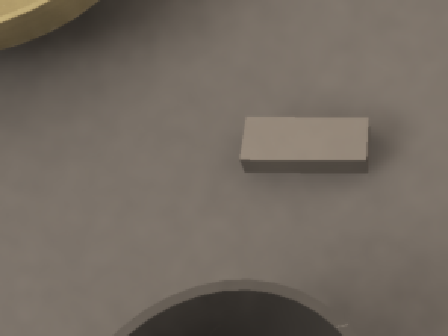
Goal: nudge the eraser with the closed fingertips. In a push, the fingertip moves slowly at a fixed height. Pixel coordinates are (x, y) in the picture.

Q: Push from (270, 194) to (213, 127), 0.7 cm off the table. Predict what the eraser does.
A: It slides, and turns clockwise by about 25° (seen from above).
